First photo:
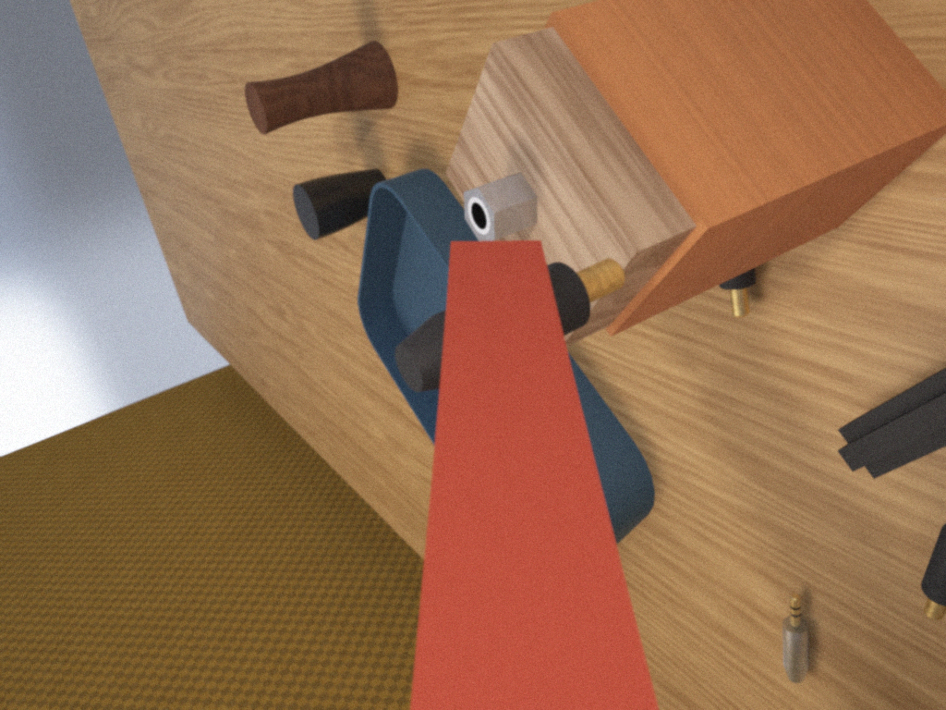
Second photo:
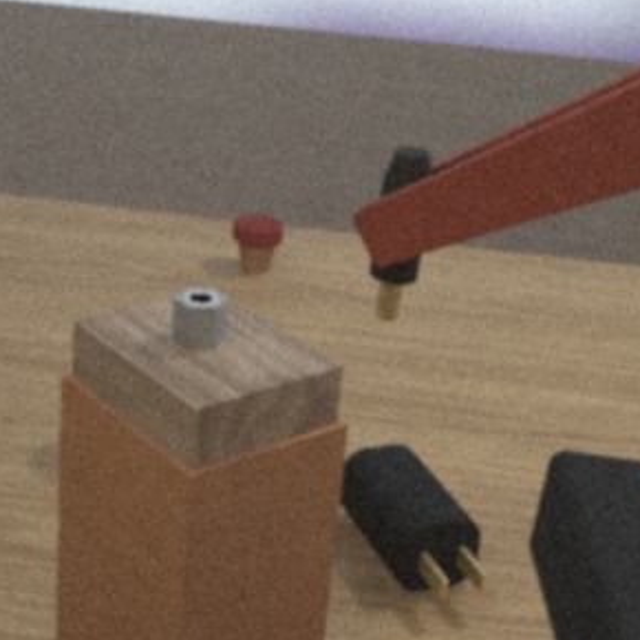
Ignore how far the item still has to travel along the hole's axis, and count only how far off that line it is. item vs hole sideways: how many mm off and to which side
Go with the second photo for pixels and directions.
44.2 mm, right
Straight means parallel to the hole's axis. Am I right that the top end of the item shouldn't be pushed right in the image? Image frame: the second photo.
Yes
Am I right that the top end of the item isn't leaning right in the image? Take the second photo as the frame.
No
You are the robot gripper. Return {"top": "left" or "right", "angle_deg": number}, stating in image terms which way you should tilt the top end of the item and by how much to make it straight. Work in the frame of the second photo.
{"top": "left", "angle_deg": 2.2}
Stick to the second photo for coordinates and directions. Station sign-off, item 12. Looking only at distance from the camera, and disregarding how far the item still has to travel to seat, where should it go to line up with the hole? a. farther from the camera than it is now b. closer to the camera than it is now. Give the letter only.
a
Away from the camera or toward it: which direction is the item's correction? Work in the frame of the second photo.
Away from the camera.
